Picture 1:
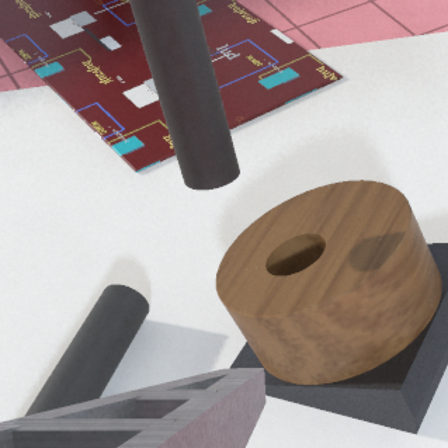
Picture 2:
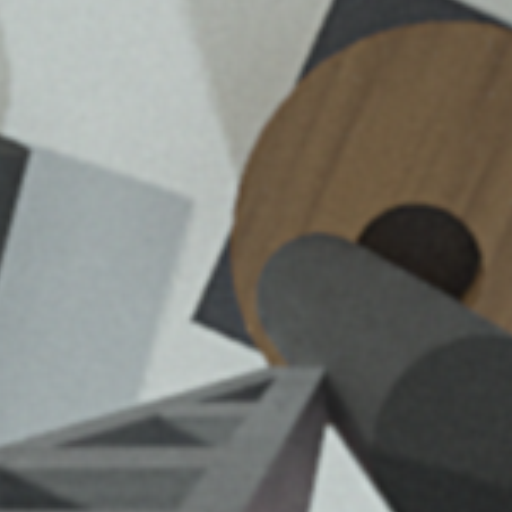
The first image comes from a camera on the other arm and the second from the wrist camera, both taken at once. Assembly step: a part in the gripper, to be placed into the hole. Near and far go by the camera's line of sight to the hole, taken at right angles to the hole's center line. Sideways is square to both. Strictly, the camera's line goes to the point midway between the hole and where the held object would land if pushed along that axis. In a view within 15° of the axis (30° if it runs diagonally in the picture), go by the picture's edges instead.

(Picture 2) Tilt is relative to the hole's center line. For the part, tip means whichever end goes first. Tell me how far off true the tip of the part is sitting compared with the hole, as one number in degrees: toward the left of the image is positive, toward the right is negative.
13°

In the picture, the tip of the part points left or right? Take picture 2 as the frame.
left

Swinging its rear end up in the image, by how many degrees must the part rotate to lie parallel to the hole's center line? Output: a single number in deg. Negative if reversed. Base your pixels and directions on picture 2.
-2

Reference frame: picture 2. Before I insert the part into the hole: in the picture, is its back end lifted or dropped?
Lifted

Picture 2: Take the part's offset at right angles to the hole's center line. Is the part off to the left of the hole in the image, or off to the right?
It's off to the left.
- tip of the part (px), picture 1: (212, 176)
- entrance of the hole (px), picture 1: (295, 254)
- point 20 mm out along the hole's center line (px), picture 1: (265, 199)
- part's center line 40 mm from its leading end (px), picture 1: (171, 31)
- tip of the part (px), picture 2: (319, 296)
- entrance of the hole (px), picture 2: (416, 270)
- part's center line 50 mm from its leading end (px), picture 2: (400, 371)
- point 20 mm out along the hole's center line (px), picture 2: (411, 293)
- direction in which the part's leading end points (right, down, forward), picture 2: [-0.23, -0.12, 0.96]
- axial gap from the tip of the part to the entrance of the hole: 30.9 mm
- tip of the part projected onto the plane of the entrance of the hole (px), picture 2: (341, 260)
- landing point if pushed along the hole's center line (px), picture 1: (262, 262)

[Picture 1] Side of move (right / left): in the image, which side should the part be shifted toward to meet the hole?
Right
